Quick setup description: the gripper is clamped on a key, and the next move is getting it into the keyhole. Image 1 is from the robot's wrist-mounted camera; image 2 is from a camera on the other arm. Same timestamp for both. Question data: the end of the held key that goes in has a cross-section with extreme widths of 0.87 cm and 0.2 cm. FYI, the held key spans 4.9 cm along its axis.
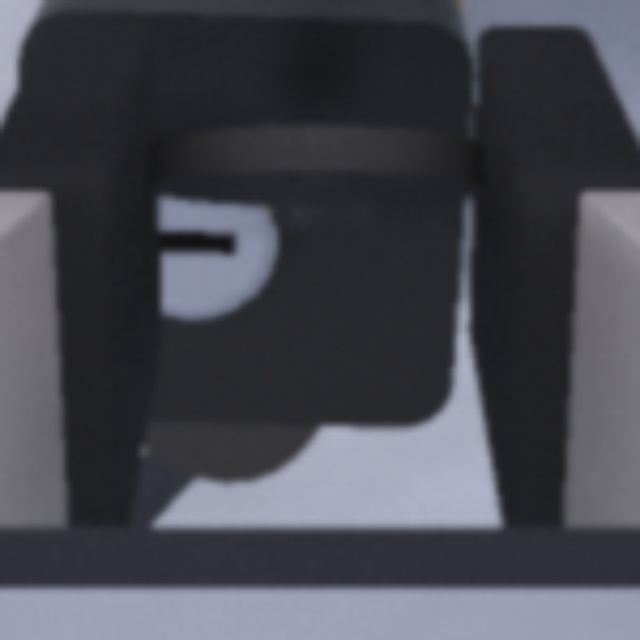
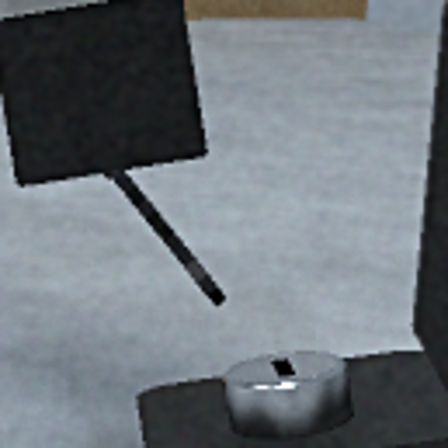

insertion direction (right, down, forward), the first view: [0.00, -0.31, 0.95]
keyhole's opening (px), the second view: (283, 368)
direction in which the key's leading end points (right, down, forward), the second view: [0.63, 0.78, 0.03]
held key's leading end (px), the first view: (318, 218)
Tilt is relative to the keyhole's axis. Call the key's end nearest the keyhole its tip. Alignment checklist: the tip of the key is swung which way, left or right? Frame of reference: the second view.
right
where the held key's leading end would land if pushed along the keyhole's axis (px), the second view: (229, 352)
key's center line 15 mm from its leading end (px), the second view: (157, 222)
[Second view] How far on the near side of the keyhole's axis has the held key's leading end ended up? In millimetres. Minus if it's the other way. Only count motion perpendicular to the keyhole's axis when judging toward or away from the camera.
-12.0
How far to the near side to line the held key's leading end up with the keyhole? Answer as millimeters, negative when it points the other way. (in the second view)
+12.0
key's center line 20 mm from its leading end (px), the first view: (317, 194)
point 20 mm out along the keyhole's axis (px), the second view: (261, 229)
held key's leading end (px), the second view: (220, 301)
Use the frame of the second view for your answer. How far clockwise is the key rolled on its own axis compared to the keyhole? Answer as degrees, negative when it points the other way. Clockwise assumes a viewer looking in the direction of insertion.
-2
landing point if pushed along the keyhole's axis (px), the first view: (318, 185)
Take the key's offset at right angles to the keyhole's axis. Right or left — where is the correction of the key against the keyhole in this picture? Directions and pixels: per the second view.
Right
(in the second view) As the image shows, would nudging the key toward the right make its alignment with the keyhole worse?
No
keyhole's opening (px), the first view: (189, 242)
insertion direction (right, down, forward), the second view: [0.17, 0.98, 0.06]
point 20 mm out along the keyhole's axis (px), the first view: (173, 338)
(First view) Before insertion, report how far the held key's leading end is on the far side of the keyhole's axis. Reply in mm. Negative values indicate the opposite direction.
-7.1
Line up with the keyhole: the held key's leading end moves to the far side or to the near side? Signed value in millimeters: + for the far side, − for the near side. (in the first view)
+7.1
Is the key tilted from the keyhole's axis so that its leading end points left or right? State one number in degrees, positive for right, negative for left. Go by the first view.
+3
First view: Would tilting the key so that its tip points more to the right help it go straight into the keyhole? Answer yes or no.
no
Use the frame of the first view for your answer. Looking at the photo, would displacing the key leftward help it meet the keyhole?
Yes
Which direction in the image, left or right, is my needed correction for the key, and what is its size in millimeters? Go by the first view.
Left, 12.1 mm
